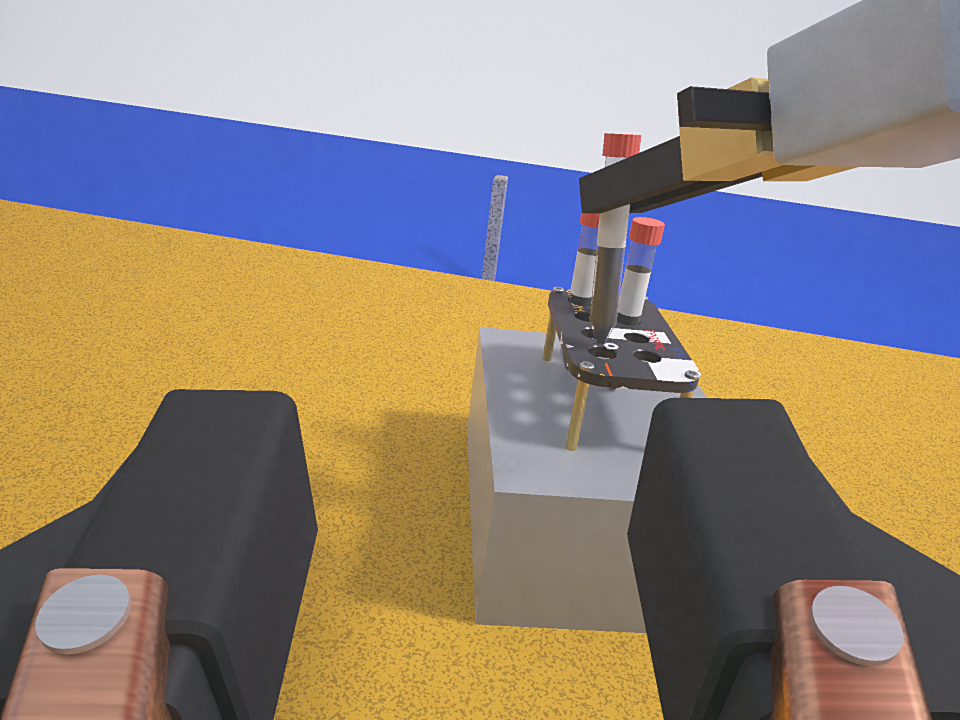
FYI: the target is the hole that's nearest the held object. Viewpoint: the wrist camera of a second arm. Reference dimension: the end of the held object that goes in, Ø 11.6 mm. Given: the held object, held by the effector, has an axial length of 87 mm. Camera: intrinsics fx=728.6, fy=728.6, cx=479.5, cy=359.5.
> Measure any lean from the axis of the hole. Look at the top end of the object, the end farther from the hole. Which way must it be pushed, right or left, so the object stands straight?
Right
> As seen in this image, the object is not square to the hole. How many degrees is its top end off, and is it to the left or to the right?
5 degrees, to the left
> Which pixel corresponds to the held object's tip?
[600, 345]
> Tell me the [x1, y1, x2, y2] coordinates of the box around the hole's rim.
[588, 346, 616, 358]
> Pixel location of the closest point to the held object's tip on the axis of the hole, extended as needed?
[603, 347]
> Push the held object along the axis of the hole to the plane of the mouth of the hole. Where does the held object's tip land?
[599, 349]
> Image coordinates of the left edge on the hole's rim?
[588, 349]
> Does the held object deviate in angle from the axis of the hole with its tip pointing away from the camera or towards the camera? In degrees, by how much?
Towards, 6°
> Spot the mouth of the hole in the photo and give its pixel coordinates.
[602, 352]
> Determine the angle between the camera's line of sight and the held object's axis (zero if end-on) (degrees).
73°
